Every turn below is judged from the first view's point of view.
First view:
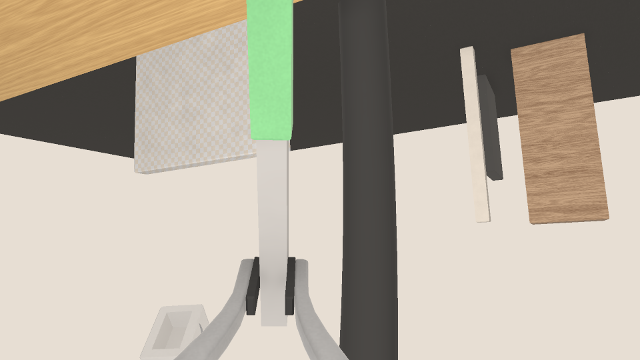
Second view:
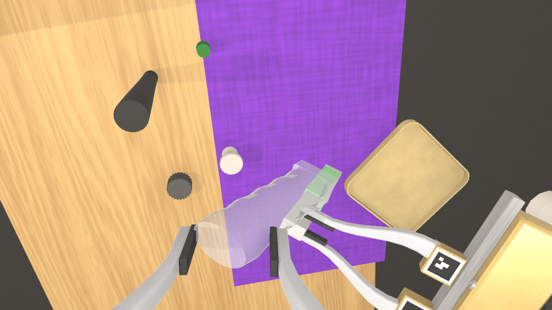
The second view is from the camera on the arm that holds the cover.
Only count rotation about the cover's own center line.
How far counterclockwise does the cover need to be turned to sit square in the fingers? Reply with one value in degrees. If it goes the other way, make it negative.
-17
